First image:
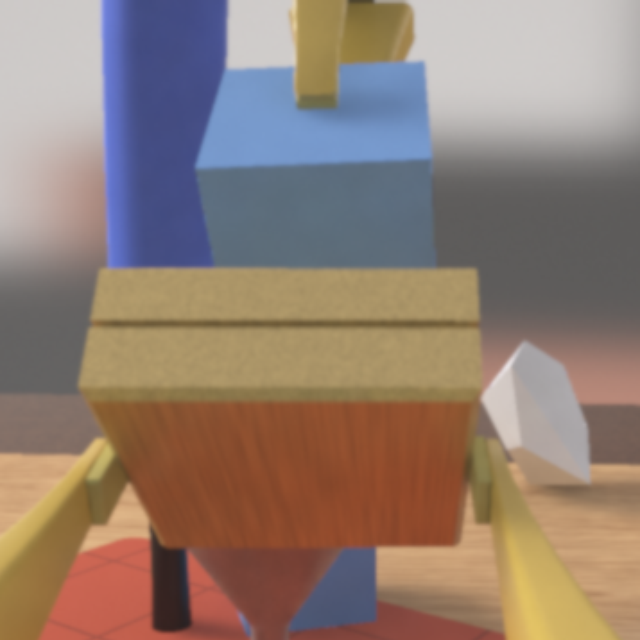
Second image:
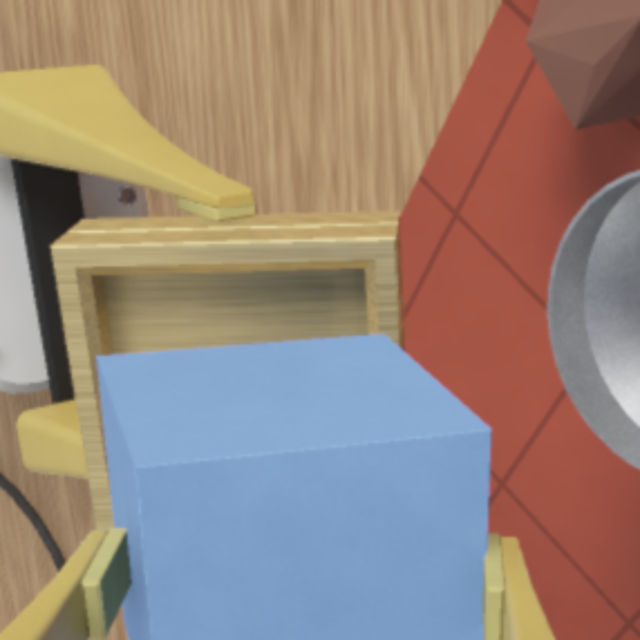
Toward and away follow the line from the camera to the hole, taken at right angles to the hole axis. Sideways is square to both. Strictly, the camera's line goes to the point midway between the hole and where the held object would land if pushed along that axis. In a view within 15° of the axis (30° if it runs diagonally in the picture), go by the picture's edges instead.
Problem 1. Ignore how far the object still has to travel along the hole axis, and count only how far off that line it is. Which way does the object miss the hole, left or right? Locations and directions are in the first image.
right
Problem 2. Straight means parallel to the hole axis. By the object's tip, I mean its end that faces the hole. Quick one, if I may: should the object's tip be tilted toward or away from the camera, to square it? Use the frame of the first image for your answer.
Away
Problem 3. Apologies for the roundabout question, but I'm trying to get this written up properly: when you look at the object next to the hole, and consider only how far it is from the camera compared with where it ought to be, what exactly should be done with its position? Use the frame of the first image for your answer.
Move it closer to the camera
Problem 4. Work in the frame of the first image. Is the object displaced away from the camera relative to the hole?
Yes
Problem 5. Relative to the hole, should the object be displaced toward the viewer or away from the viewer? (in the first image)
Toward the viewer
